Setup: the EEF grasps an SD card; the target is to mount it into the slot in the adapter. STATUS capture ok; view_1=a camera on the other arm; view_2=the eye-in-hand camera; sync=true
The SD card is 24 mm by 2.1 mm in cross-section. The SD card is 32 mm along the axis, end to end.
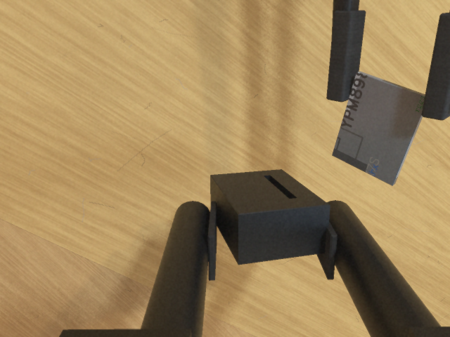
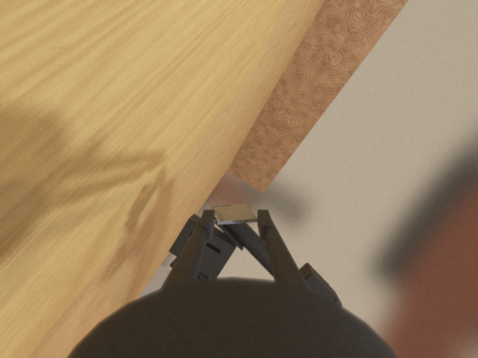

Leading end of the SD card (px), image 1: [362, 169]
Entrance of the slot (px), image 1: [278, 186]
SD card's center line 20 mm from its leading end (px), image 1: [380, 118]
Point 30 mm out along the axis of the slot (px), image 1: [281, 96]
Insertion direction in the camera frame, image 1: [0.00, 0.96, 0.28]
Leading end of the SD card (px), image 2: [228, 206]
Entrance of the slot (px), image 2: [205, 242]
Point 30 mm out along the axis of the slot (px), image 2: [196, 257]
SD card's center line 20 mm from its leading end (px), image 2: [233, 215]
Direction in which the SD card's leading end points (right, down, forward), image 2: [-0.20, -0.16, 0.97]
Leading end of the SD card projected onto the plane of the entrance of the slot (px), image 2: [228, 205]
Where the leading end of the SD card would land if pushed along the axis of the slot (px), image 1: [361, 178]
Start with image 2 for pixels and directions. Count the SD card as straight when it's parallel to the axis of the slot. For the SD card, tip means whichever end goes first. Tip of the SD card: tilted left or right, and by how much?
Left by 16°
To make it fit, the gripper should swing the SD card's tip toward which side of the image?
Right
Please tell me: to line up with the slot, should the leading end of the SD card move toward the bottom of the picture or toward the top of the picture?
Down
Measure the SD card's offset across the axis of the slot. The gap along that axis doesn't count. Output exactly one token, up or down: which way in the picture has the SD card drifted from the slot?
up
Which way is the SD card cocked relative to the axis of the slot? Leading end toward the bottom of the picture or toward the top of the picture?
Up
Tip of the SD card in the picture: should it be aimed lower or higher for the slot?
lower
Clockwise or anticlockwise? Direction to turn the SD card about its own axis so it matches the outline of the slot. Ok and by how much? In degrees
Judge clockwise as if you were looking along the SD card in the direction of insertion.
32° clockwise
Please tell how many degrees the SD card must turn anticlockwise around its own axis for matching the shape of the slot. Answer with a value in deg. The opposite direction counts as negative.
-32
